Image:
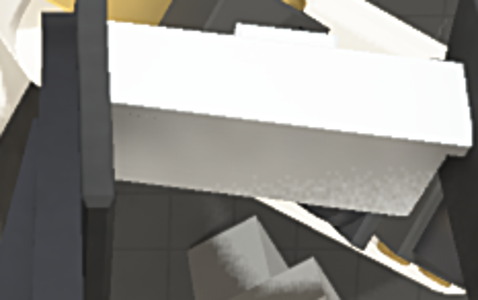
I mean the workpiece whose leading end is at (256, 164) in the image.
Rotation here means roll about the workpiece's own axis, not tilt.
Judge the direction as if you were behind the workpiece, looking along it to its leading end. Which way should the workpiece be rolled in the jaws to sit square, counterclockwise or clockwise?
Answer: counterclockwise
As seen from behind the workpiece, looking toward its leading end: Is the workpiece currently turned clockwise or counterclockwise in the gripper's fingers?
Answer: clockwise
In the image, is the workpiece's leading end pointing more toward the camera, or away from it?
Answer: away
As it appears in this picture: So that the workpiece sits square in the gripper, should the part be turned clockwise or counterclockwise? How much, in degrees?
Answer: counterclockwise, 7°
